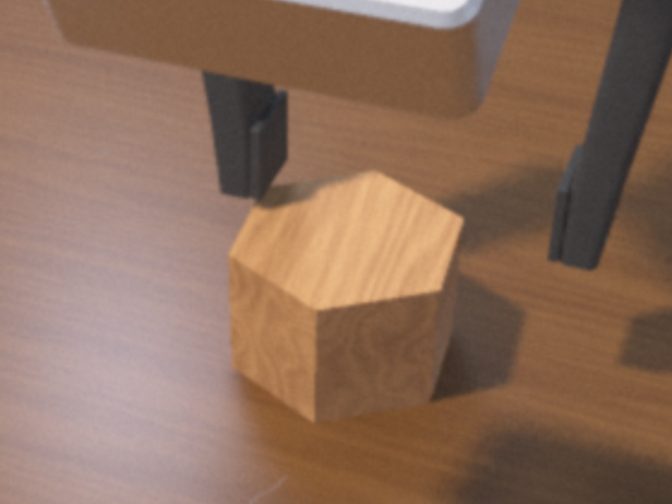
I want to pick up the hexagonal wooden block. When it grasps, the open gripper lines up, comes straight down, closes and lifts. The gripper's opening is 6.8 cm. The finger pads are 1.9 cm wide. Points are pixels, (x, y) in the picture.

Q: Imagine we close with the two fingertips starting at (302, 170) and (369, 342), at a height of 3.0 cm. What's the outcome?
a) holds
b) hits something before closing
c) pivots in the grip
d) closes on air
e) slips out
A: a
